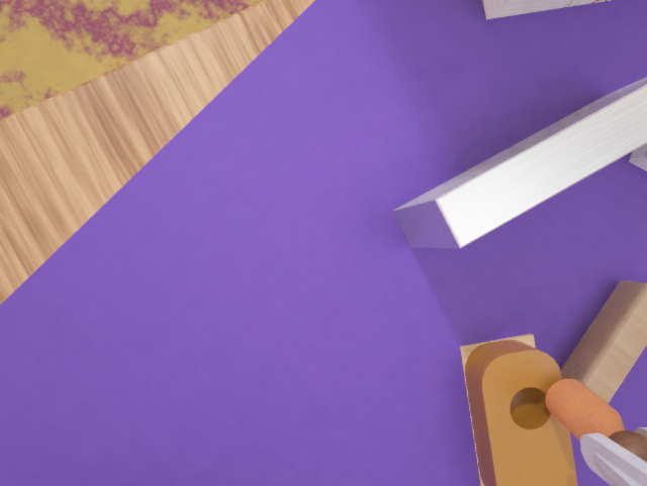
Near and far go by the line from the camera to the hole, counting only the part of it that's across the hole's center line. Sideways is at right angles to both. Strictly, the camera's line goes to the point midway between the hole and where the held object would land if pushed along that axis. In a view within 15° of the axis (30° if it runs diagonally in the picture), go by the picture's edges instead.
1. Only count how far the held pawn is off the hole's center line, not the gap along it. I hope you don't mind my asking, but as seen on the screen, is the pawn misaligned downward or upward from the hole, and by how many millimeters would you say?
Upward, 11 mm
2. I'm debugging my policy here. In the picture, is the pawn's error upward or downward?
Upward
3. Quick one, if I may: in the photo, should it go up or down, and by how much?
Down, 11 mm
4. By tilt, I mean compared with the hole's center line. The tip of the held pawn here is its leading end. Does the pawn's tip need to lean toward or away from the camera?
It needs to lean away from the camera.
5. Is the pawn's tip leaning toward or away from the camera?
It's leaning toward the camera.
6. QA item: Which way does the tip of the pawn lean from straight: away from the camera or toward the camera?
The tip leans 7° toward the camera.
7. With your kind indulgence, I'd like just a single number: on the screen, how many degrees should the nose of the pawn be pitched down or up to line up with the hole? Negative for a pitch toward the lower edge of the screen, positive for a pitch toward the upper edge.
-8°
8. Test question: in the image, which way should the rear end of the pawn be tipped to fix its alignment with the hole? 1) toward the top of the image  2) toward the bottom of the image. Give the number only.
1
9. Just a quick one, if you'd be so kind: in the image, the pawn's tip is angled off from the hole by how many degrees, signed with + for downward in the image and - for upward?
-8°
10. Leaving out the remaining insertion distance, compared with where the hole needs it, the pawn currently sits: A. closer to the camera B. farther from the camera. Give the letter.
B
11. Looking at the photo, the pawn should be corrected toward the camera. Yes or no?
Yes
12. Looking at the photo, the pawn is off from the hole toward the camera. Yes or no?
No
